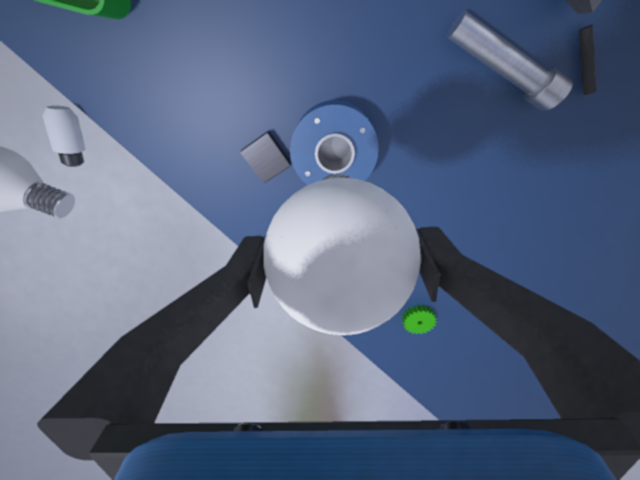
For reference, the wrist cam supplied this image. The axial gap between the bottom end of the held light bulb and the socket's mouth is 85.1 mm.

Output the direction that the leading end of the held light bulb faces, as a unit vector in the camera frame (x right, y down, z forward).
[0.03, -0.52, 0.86]
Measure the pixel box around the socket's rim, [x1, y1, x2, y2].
[317, 136, 351, 170]
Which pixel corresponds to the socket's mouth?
(334, 154)
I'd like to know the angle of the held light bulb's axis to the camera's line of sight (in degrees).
23 deg
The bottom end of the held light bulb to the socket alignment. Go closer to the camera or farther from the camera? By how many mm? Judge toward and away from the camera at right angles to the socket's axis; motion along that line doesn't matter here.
farther, 0.9 mm
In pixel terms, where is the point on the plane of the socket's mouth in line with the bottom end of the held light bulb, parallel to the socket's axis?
(335, 153)
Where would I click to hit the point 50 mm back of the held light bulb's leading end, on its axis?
(340, 241)
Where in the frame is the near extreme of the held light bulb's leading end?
(336, 174)
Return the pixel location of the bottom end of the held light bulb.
(337, 194)
